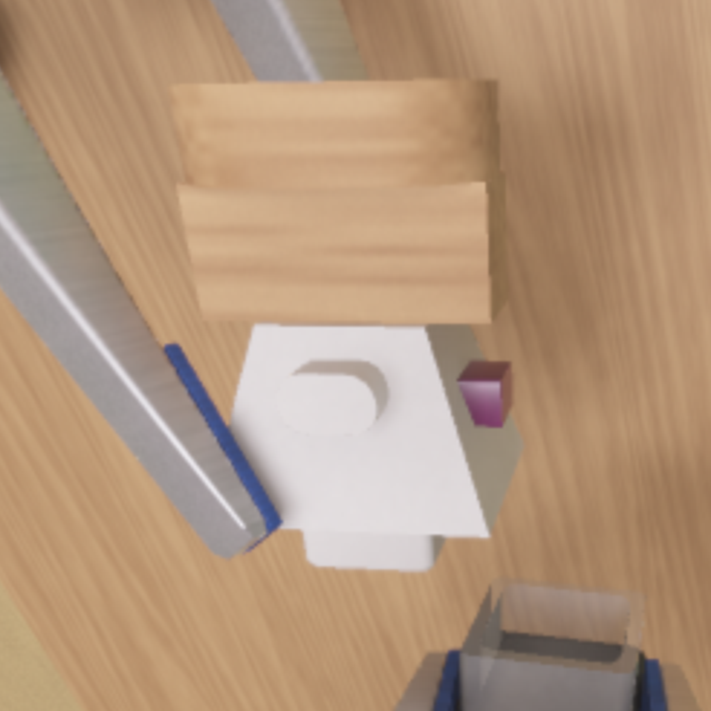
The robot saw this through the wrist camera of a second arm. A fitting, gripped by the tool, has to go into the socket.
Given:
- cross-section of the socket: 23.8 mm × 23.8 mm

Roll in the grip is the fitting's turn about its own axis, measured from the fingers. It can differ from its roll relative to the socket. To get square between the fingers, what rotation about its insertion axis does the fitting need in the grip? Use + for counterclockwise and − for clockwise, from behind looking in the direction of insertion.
-30.4°
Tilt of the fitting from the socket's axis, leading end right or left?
Right
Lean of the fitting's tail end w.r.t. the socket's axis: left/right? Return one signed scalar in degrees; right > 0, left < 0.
-2.6
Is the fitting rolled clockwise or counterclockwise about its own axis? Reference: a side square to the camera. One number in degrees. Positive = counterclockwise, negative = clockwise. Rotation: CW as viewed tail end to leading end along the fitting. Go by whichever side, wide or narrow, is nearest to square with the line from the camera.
-17.4
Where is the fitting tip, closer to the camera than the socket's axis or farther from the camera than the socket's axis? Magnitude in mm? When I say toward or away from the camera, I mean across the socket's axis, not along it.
Farther, 9.9 mm
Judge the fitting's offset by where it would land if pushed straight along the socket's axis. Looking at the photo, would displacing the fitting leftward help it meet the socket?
No
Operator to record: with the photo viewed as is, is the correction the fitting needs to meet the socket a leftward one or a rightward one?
Rightward
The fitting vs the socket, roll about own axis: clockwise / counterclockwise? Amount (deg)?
Counterclockwise, 2.8°
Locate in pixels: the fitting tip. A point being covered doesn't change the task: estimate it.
(385, 542)
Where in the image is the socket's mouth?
(558, 621)
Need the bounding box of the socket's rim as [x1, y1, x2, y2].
[476, 583, 631, 665]
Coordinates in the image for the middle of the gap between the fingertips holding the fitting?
(381, 487)
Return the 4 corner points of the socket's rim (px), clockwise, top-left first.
(504, 583), (631, 597), (620, 665), (476, 648)
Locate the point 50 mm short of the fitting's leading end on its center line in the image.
(352, 231)
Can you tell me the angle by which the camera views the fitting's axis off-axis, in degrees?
65.4°
